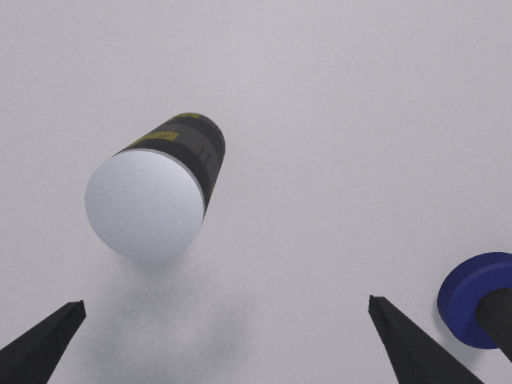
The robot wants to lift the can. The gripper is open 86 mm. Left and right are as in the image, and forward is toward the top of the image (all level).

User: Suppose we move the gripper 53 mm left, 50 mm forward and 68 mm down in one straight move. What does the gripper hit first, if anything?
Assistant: Nothing

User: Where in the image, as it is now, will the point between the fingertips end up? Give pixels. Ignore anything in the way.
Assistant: [111, 112]

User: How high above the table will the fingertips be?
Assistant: 126 mm

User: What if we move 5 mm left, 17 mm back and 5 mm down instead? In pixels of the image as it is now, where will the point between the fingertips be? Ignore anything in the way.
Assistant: [212, 339]

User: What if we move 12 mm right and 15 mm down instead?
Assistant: [265, 278]
